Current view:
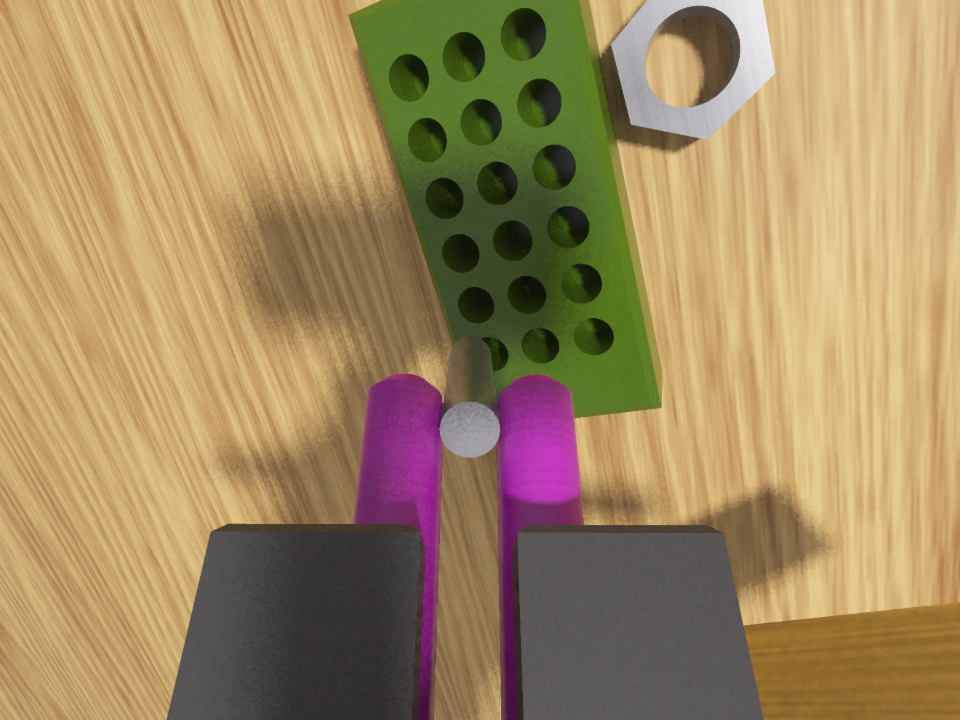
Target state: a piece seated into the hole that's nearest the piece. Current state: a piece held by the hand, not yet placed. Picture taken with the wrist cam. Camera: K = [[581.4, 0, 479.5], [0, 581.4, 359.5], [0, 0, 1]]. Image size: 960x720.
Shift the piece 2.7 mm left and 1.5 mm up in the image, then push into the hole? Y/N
No. That move goes the wrong way. Tilt the piece's tail end 17° left and 8° down in the image, pivoting on its tip. Move the piece 2.7 mm right and 1.5 mm up in the image. Then slide it straight in.

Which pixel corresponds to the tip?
(470,356)

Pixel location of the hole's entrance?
(526,295)

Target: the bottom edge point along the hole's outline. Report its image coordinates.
(526,313)

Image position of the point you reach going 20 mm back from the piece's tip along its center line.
(470,395)

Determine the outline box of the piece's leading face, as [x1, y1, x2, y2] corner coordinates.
[449, 336, 490, 376]

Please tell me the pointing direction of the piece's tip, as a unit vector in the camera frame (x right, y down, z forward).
[-0.01, -0.27, 0.96]

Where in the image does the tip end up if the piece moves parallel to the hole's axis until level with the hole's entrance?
(514,300)
